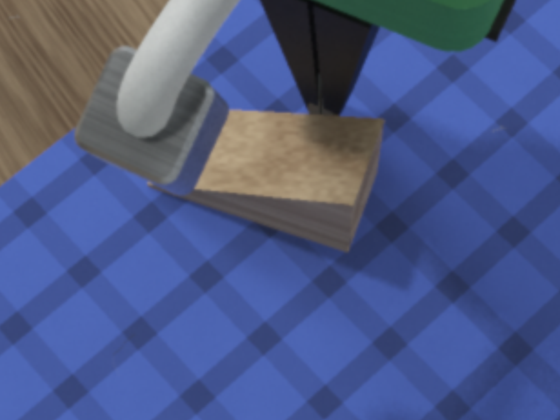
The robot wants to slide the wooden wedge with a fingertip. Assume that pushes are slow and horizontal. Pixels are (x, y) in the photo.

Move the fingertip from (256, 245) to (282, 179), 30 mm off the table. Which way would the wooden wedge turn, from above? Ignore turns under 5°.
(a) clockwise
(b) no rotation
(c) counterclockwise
b

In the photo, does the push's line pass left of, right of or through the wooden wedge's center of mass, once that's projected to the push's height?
Through it

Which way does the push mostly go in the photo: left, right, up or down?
up
